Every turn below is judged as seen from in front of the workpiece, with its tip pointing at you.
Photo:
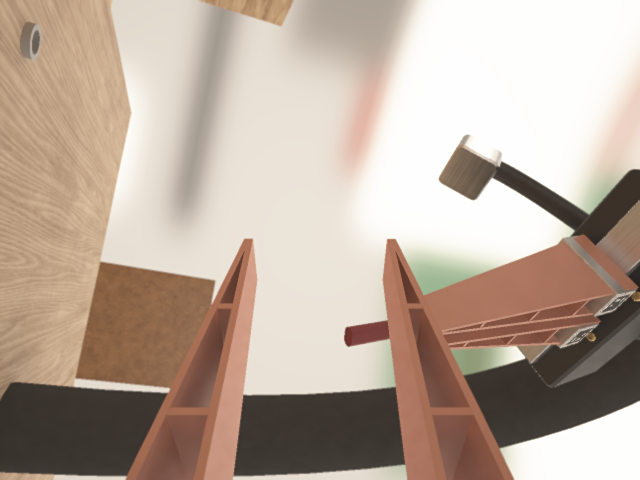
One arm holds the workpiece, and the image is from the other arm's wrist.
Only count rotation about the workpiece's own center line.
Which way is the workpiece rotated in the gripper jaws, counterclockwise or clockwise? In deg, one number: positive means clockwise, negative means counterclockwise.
-30
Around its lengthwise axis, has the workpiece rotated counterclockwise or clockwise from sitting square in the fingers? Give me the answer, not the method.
Counterclockwise
